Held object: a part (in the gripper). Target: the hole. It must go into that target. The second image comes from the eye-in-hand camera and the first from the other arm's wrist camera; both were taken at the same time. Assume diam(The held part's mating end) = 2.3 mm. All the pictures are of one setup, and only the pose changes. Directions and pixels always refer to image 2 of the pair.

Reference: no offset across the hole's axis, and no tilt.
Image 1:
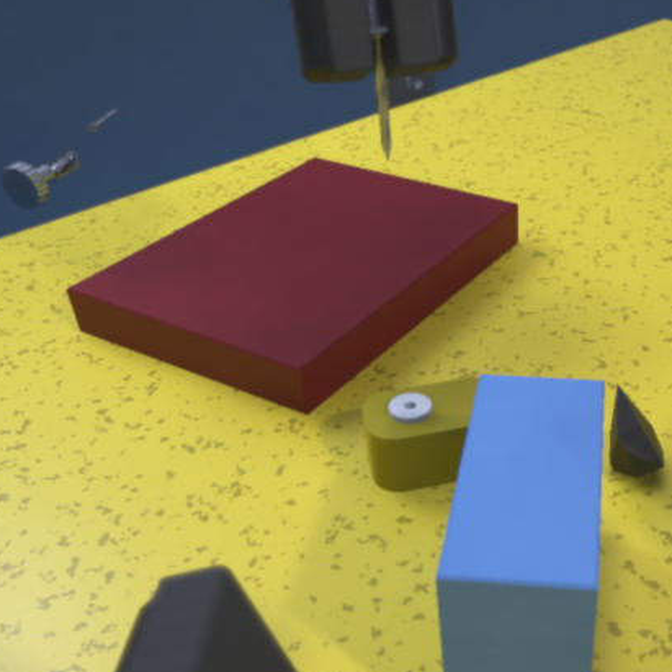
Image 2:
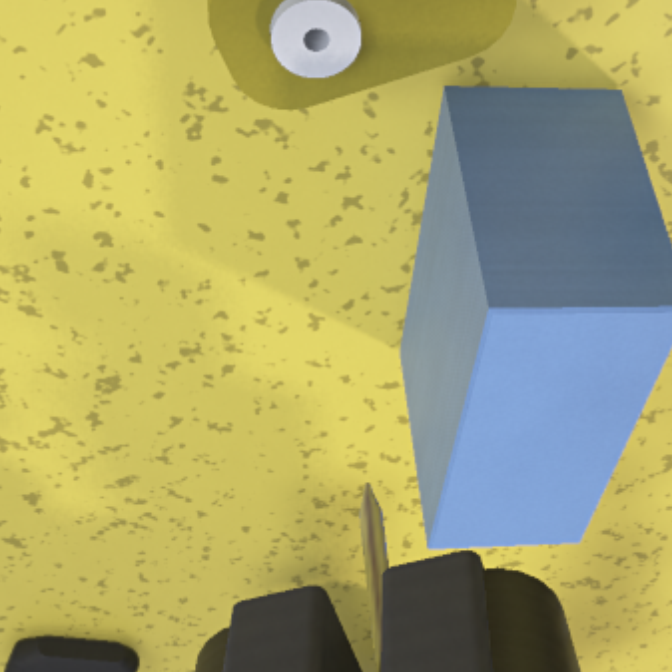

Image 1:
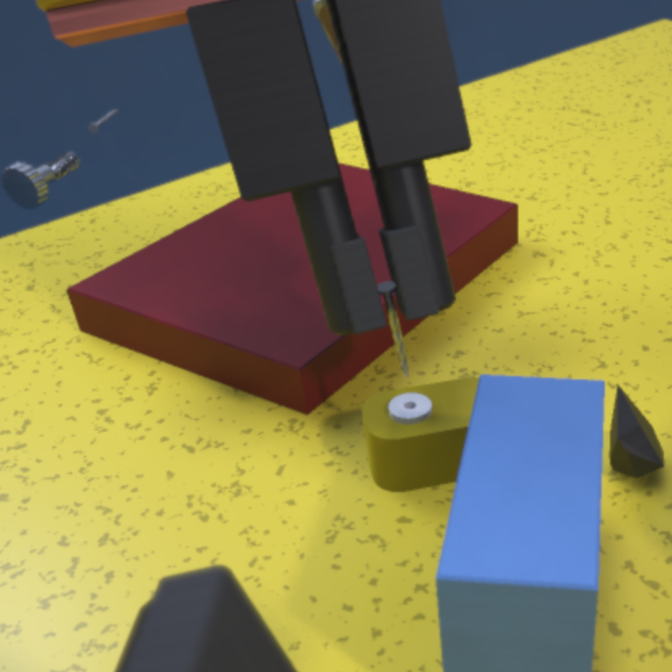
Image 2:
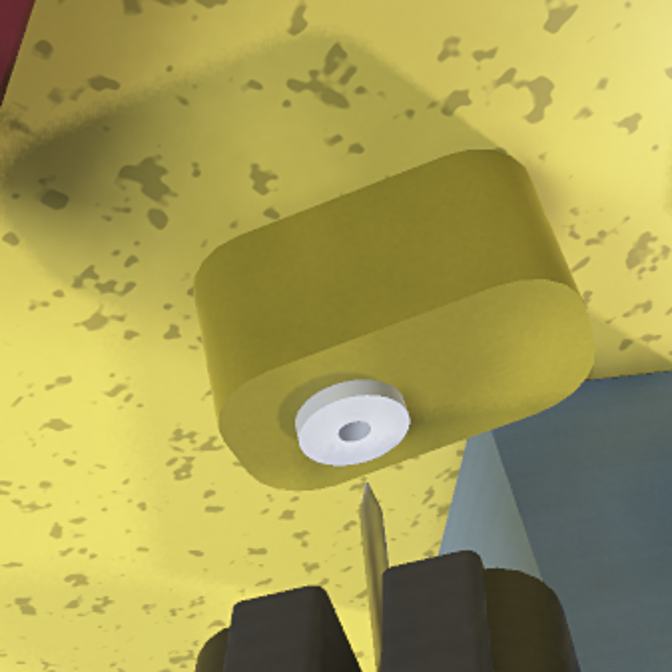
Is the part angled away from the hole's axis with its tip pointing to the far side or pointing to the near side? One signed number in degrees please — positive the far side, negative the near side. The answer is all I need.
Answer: 0
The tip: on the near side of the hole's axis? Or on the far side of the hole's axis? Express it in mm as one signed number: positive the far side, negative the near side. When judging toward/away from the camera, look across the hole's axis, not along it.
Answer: -2.1
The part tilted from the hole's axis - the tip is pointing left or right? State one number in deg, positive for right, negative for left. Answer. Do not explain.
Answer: 7

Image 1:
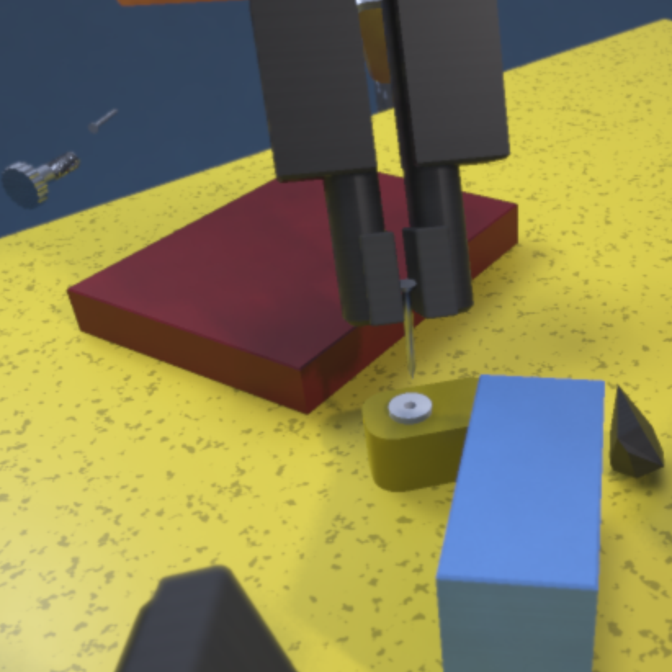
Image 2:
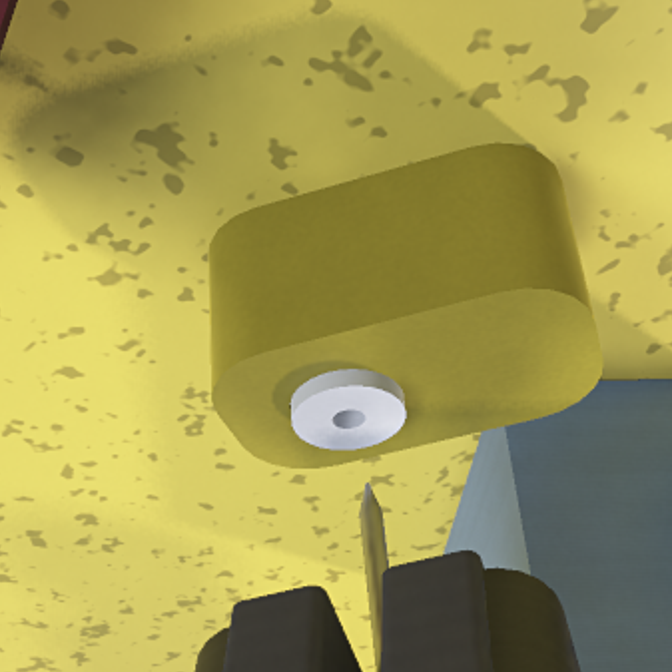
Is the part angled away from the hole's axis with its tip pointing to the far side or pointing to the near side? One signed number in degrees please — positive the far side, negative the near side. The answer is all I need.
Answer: 2
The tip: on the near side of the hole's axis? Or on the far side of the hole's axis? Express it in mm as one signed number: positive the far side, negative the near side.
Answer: -0.9
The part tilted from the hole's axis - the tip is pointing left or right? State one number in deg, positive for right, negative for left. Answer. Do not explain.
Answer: -1
